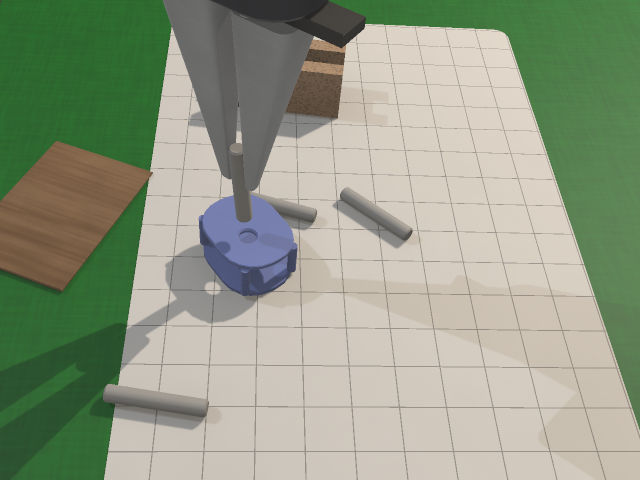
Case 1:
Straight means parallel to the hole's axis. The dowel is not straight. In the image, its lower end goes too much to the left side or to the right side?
right

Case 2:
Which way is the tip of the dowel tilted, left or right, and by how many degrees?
Right, 4 degrees

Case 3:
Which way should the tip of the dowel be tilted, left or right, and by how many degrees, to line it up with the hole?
Left, 4 degrees

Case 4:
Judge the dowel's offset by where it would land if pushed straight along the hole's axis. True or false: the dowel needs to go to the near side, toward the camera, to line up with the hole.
True

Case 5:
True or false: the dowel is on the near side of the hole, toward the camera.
False

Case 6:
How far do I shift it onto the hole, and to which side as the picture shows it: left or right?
2 mm to the right

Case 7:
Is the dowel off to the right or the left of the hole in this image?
The left

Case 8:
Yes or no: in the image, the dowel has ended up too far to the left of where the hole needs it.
Yes
